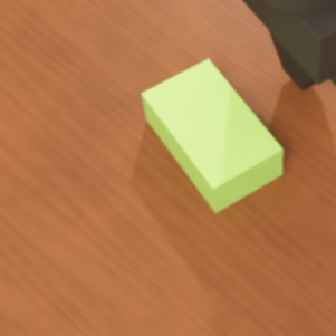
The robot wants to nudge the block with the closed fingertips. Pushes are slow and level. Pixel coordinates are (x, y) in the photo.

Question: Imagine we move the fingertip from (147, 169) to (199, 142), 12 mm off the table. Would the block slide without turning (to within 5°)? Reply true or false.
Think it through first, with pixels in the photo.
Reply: In the photo, it goes mostly right.
The center of mass is at (211, 133).
The push's line passes through the center of mass.
Pushing right, through the center of mass, slides it with almost no turn.
Answer: true
